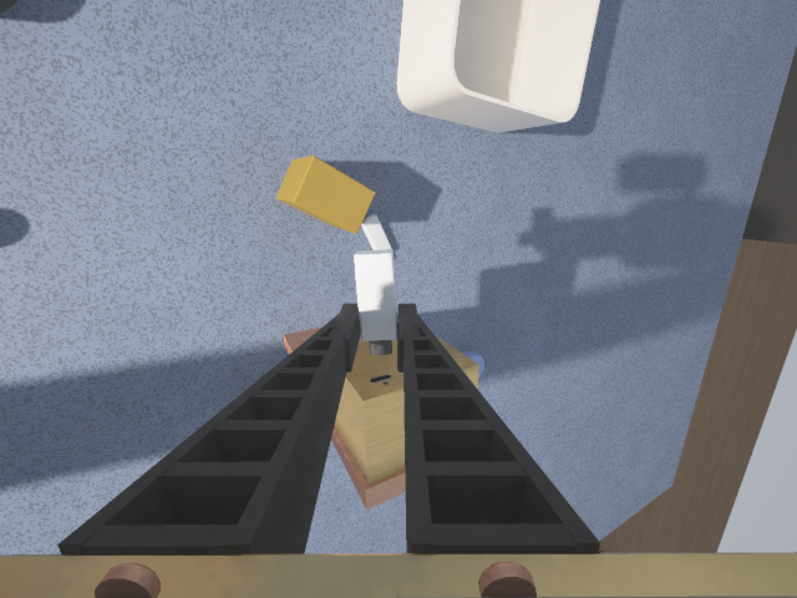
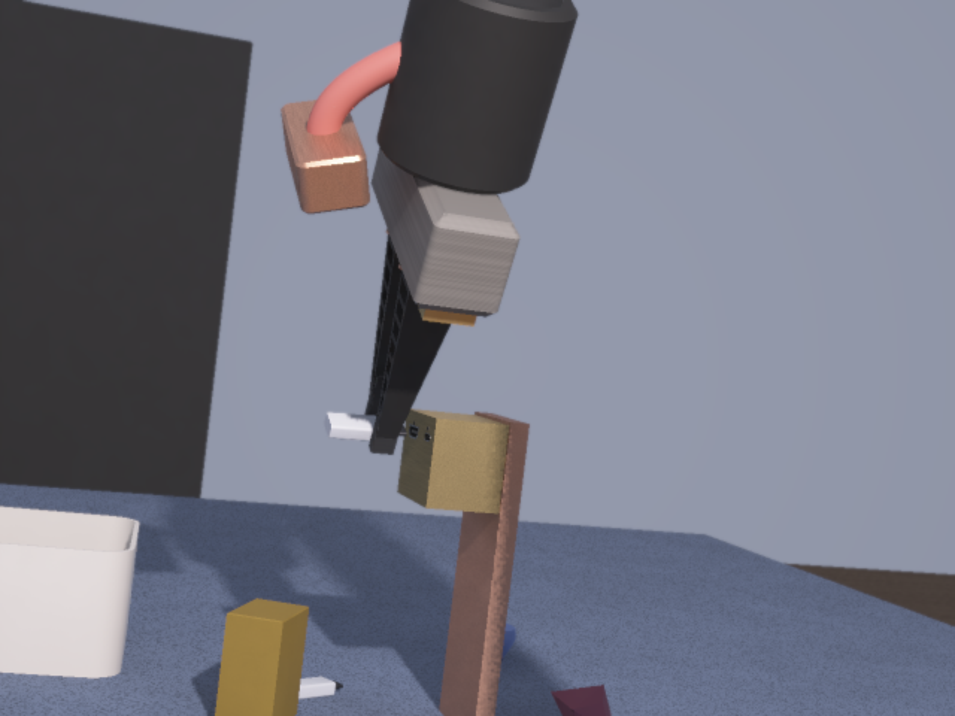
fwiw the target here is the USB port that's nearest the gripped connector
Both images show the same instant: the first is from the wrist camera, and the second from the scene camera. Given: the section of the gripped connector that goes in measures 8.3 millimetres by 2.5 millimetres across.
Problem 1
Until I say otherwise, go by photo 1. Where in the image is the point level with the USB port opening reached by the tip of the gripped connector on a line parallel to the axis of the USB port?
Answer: (382, 381)
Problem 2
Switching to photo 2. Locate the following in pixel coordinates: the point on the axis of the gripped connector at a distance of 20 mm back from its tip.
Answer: (364, 427)
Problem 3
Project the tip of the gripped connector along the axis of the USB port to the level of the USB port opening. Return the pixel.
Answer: (427, 432)
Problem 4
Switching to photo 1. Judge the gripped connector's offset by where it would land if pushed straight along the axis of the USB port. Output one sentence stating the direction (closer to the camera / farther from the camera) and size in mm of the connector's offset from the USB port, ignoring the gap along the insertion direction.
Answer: The connector is 2.1 mm closer to the camera.
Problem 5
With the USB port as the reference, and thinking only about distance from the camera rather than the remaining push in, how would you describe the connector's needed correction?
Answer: Further from the camera
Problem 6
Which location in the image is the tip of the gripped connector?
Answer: (381, 353)
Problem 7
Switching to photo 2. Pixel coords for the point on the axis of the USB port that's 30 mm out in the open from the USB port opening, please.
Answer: (367, 431)
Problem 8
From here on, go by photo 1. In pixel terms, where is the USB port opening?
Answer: (380, 378)
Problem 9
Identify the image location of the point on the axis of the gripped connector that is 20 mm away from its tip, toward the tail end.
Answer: (377, 302)
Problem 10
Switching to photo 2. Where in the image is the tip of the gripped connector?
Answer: (404, 430)
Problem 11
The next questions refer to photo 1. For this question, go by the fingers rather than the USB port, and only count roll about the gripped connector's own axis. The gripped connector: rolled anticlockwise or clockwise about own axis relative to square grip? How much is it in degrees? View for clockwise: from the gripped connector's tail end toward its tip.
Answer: 0°
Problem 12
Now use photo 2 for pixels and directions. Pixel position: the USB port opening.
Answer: (427, 437)
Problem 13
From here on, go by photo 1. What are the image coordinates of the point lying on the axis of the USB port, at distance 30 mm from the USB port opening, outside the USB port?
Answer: (378, 305)
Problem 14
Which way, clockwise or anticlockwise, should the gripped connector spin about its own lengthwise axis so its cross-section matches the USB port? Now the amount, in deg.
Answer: 28° anticlockwise
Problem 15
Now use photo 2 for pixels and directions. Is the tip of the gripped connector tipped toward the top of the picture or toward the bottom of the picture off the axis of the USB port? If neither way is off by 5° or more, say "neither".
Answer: neither
